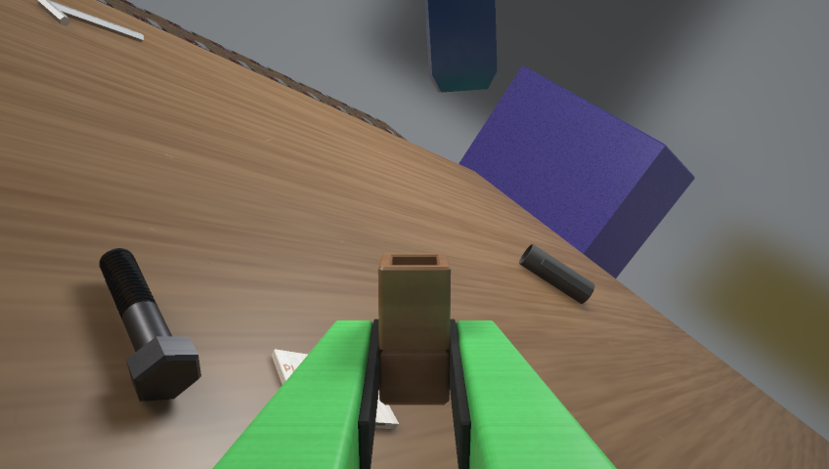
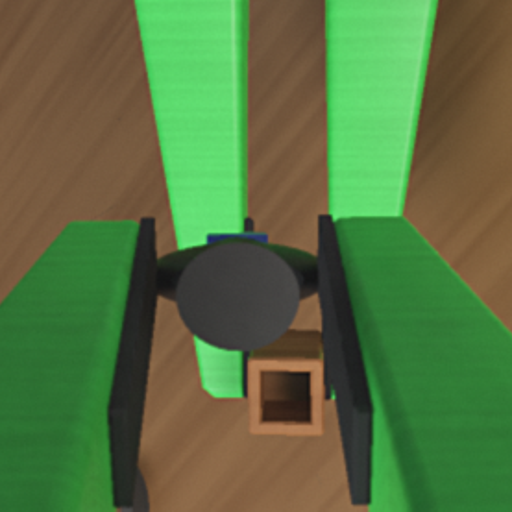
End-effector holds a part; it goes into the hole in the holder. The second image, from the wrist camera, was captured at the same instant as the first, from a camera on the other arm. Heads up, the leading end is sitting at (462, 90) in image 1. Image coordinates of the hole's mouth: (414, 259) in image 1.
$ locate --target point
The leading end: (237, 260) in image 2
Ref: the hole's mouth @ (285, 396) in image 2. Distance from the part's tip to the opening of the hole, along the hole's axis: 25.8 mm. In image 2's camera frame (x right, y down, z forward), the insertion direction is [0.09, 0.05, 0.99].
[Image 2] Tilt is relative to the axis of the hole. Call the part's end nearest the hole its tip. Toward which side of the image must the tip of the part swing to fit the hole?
Right
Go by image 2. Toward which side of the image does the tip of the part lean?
Left
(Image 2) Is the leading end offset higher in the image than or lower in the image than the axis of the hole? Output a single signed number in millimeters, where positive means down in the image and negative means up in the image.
-24.2
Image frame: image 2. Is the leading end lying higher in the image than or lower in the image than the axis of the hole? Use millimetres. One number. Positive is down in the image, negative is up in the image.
-24.2
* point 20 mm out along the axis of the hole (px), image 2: (282, 435)
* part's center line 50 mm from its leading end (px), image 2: (237, 288)
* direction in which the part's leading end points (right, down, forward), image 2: [0.02, 0.14, 0.99]
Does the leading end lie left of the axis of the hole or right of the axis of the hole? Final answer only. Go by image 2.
left
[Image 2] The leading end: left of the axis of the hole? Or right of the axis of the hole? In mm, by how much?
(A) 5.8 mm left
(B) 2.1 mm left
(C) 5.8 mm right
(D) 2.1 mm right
A
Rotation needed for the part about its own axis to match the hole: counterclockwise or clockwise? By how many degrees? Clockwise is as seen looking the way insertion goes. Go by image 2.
clockwise, 1 degree
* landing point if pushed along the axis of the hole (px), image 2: (248, 238)
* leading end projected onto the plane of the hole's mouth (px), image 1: (459, 301)
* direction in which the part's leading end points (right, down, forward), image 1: [0.07, 0.97, 0.25]
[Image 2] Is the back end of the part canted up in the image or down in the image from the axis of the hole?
up
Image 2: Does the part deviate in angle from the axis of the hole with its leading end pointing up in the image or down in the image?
down
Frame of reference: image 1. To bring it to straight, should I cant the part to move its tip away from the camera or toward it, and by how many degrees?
Tip toward the camera, 5°
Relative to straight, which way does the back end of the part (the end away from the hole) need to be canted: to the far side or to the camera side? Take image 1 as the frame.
Far side
